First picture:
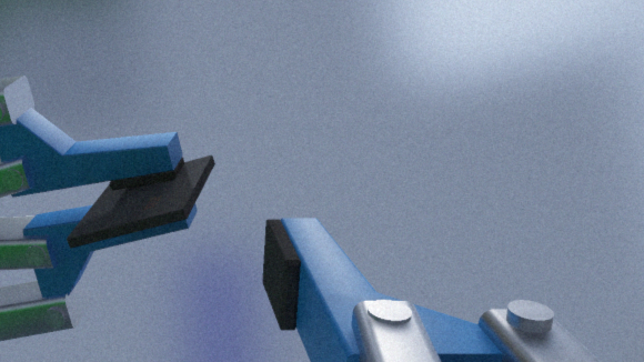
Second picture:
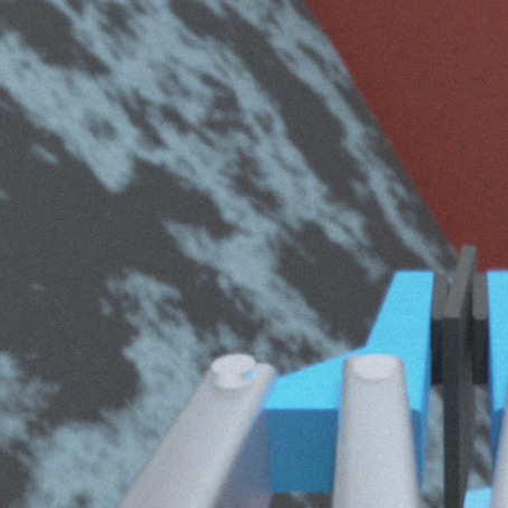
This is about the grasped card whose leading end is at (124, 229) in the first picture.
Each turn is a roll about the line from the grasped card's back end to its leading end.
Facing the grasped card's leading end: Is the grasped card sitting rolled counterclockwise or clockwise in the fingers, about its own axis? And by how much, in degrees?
Counterclockwise, 5 degrees

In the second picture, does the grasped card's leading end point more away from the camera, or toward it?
Away

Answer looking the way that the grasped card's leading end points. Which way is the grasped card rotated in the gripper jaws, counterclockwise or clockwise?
Clockwise

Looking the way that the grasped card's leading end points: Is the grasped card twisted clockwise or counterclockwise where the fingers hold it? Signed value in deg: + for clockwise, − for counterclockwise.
+5
